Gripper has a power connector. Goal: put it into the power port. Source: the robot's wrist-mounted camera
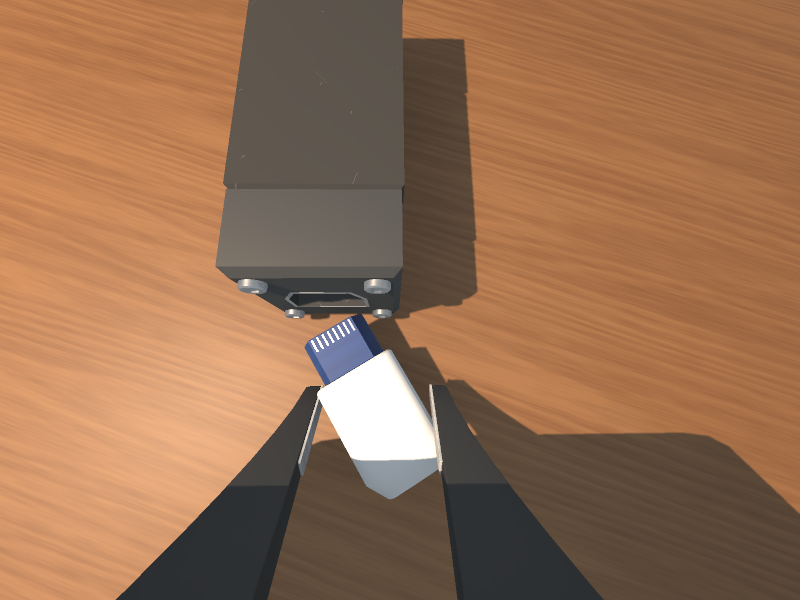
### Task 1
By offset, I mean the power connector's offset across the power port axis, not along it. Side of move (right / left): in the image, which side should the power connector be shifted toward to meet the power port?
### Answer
Left

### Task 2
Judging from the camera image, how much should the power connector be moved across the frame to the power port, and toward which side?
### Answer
2.1 mm toward the left

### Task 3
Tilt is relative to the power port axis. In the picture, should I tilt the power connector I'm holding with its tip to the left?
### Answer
No

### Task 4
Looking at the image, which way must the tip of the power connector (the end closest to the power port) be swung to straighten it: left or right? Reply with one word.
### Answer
right

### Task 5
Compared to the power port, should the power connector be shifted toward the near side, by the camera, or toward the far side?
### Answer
Toward the near side, 9.8 mm.

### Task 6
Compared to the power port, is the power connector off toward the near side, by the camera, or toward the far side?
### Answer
Toward the far side, 9.8 mm.

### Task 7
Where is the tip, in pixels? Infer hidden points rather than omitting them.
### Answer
[333, 330]

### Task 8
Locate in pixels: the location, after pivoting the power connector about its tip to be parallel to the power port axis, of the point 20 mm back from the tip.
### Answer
[330, 401]
